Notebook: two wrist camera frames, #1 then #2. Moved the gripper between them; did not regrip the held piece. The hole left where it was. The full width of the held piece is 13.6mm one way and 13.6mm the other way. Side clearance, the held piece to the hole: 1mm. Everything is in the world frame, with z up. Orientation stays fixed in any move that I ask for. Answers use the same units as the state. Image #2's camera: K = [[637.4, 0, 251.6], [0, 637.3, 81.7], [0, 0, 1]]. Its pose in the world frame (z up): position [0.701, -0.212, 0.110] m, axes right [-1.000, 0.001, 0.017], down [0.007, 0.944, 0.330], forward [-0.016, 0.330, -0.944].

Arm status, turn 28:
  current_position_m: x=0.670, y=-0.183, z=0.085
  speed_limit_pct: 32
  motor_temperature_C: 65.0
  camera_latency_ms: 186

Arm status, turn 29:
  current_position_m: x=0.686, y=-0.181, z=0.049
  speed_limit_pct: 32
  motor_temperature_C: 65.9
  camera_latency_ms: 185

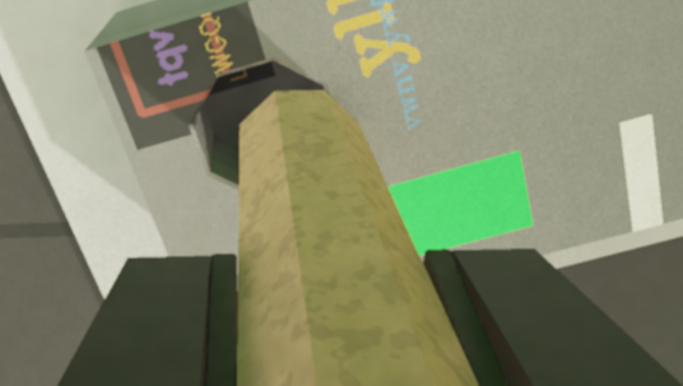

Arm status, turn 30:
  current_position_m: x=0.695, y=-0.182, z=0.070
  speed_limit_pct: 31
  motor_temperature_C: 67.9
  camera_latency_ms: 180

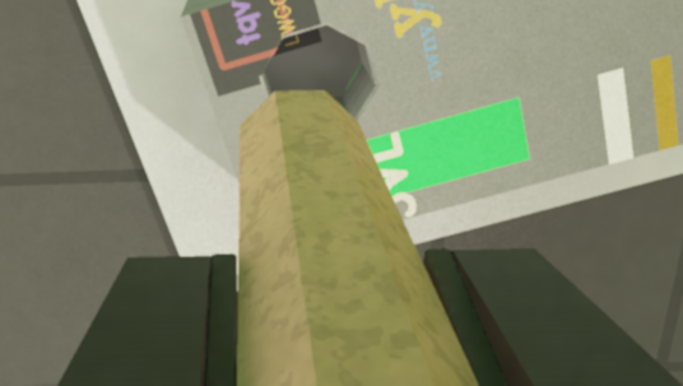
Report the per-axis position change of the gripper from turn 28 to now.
x=0.025, y=0.001, z=-0.015
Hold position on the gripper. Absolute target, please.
x=0.695, y=-0.182, z=0.070
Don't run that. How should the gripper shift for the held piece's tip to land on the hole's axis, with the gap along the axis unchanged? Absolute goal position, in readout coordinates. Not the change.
x=0.690, y=-0.183, z=0.070
